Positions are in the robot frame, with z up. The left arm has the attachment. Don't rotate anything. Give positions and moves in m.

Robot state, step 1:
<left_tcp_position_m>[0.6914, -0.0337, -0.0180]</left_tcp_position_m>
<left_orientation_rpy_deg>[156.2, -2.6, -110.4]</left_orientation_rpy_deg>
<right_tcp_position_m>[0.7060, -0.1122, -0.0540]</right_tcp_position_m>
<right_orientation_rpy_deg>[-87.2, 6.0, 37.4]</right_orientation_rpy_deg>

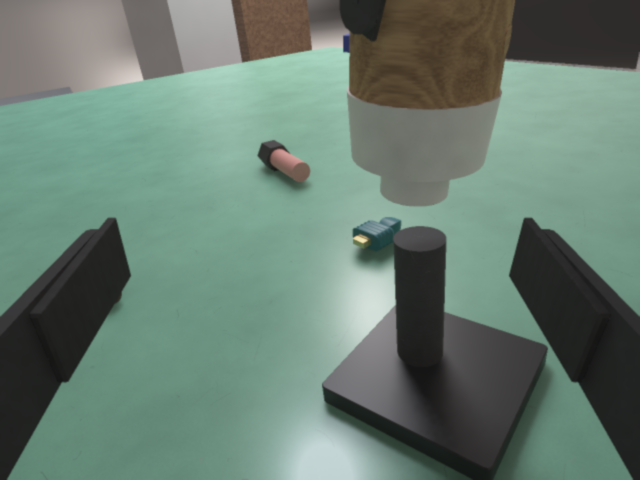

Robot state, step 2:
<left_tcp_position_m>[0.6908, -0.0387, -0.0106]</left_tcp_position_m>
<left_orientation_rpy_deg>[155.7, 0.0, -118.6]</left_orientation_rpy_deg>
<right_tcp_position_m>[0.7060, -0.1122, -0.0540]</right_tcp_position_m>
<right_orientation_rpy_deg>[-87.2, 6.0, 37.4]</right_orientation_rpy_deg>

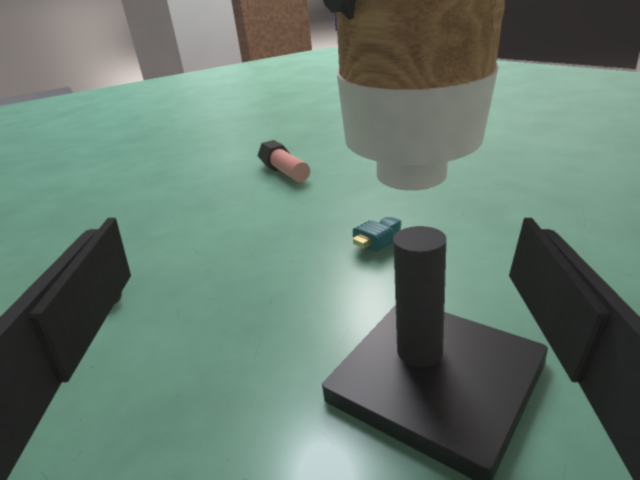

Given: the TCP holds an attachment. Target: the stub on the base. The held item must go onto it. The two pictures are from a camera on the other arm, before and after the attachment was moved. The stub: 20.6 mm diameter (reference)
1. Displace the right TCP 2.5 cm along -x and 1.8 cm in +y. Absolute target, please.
[0.6810, -0.0942, -0.0540]
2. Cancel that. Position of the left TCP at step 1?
[0.6914, -0.0337, -0.0180]
